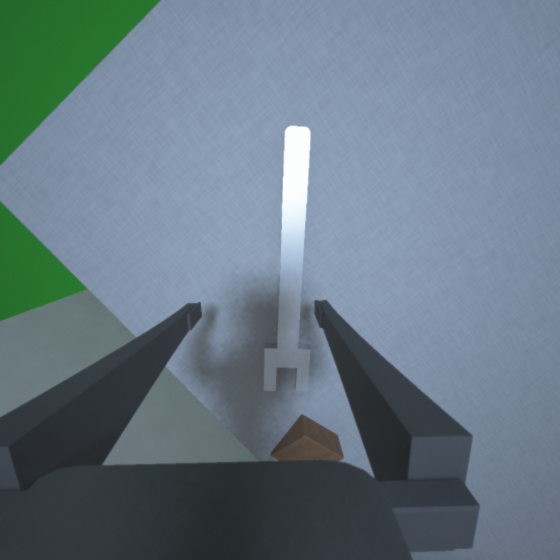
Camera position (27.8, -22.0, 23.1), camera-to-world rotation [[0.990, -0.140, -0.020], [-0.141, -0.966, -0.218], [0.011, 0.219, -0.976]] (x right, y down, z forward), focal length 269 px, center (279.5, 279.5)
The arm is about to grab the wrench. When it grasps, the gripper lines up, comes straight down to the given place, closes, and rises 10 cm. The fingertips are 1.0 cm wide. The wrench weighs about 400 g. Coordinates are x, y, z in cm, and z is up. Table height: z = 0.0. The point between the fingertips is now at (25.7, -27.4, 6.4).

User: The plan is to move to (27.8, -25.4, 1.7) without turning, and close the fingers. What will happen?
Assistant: The fingers miss it, and close on air.
